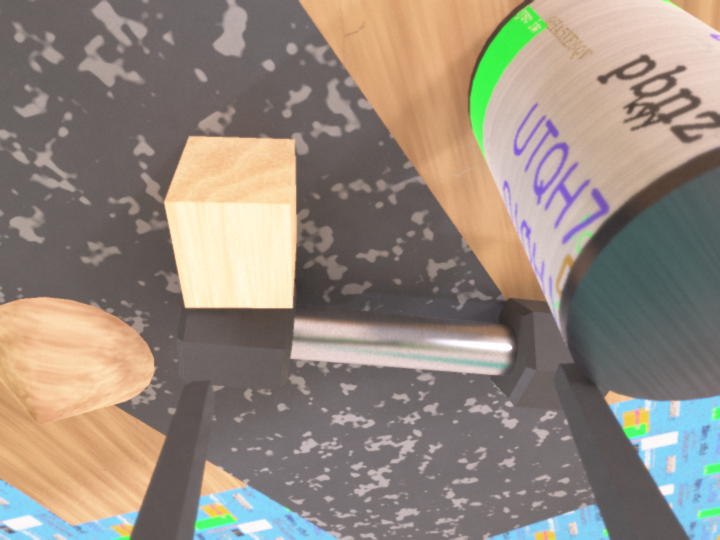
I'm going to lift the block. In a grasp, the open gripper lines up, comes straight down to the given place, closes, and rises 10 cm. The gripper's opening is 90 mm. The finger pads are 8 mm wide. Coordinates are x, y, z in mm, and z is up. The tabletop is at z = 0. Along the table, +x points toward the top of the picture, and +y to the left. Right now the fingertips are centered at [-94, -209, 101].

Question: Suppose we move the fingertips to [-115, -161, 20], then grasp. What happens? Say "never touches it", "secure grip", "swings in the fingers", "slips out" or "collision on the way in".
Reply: secure grip

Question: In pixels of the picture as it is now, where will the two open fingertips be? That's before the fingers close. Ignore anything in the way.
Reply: [127, 259] and [359, 249]

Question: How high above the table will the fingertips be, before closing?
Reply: 20 mm

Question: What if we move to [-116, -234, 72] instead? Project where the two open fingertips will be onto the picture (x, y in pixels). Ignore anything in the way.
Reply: [314, 354] and [588, 341]

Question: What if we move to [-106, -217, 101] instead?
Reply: [249, 413] and [574, 397]

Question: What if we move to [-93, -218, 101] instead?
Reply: [248, 383] and [592, 366]

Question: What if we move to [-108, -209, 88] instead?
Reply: [227, 381] and [531, 367]

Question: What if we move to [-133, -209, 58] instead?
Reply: [248, 358] and [495, 347]

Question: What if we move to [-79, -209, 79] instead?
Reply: [215, 289] and [544, 275]

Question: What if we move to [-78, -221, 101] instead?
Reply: [251, 346] and [617, 329]

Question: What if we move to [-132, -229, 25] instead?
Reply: [306, 292] and [525, 283]
